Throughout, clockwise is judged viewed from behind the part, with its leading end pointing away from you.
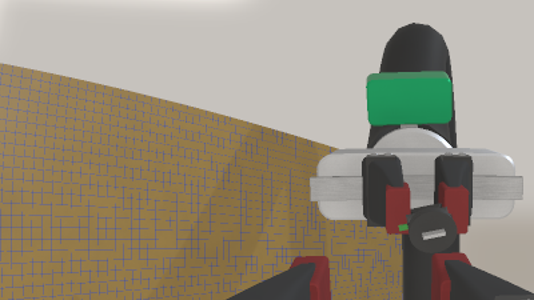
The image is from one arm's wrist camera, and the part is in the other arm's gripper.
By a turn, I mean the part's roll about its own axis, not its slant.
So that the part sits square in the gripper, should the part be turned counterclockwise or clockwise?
Counterclockwise
